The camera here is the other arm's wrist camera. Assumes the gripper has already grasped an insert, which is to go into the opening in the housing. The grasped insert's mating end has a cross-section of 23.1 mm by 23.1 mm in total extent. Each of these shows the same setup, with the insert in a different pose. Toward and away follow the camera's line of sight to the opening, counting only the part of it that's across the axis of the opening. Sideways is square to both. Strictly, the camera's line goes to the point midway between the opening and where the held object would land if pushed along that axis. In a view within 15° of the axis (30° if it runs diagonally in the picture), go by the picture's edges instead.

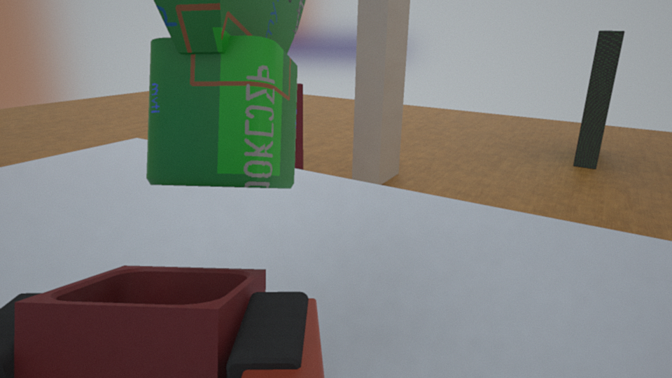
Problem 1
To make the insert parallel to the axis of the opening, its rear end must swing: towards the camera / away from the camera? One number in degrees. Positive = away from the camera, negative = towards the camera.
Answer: -1
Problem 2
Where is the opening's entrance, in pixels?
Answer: (161, 282)

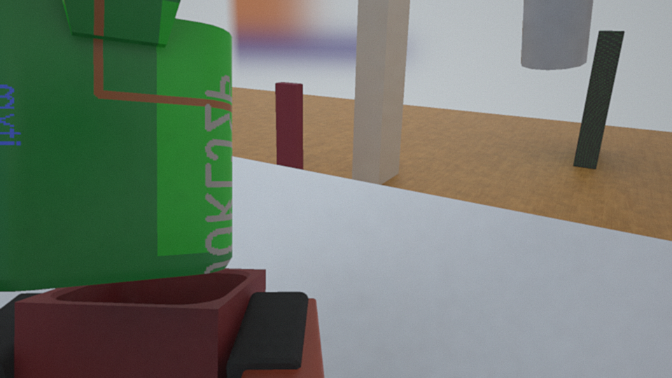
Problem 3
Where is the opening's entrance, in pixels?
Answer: (161, 282)

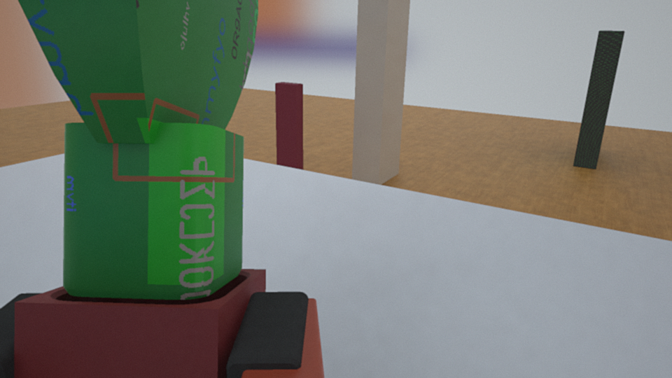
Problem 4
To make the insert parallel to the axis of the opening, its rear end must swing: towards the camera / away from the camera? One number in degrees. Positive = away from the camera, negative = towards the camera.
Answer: 0
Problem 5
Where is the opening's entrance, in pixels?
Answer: (161, 282)

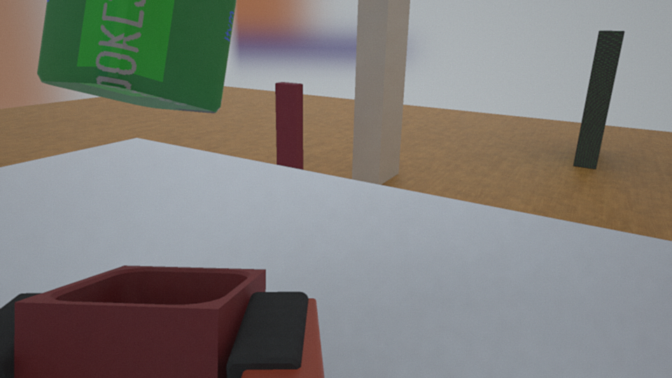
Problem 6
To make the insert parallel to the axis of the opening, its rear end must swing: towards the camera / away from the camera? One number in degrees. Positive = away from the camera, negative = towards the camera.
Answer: 4
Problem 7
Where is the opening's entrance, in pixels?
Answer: (161, 282)

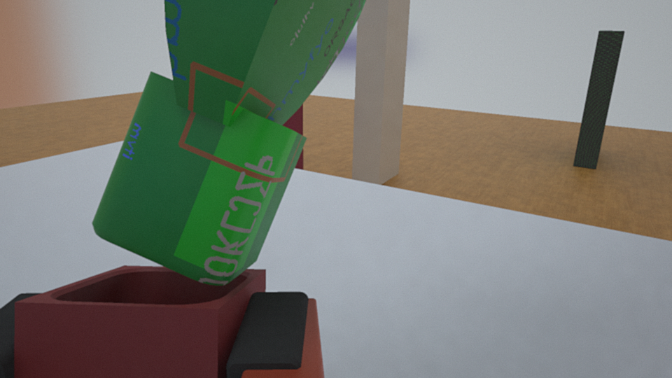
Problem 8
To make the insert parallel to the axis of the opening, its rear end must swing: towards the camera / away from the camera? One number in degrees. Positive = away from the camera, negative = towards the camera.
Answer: 10
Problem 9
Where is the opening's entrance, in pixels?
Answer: (161, 282)

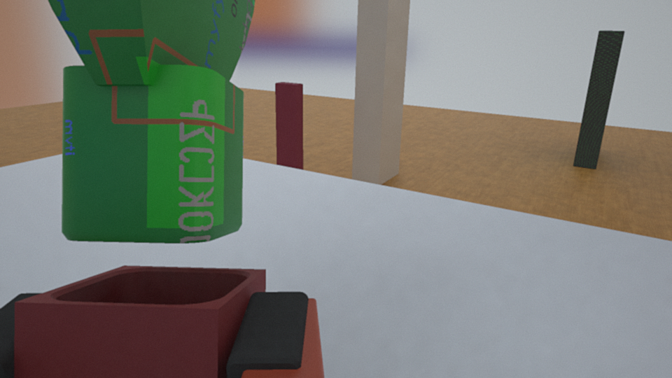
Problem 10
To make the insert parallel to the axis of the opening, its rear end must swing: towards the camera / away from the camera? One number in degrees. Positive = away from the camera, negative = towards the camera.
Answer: 0
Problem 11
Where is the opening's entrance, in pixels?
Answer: (161, 282)

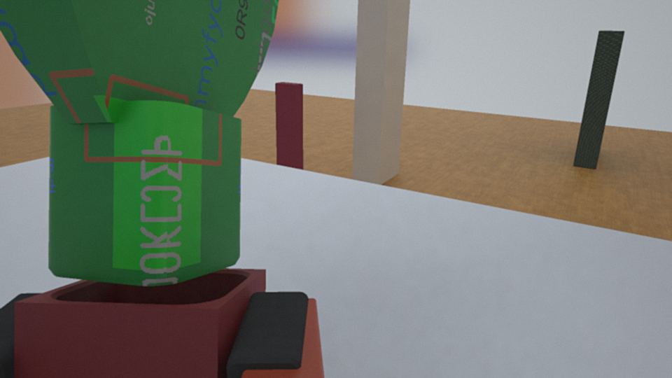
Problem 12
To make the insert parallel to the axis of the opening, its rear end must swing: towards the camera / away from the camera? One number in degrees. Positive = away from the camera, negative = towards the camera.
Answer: 0
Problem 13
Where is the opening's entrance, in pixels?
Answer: (161, 282)

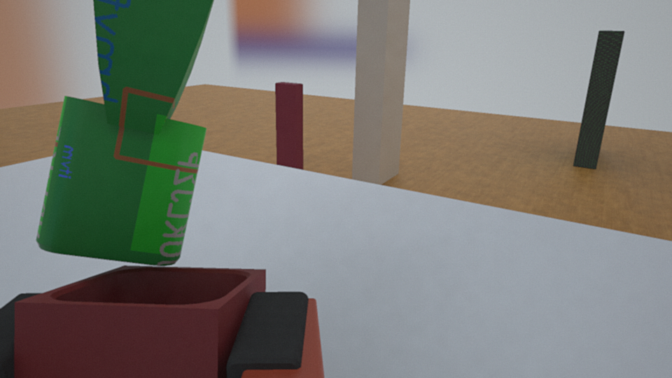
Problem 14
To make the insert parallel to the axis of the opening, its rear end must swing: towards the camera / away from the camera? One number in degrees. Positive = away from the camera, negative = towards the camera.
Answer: 5
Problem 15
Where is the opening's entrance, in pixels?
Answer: (161, 282)
